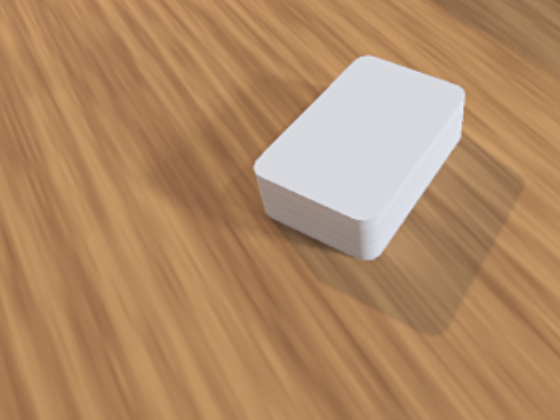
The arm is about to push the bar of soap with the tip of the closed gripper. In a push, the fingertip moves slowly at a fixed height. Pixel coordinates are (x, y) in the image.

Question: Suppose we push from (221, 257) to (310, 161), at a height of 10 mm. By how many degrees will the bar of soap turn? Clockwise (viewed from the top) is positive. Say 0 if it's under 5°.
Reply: 23
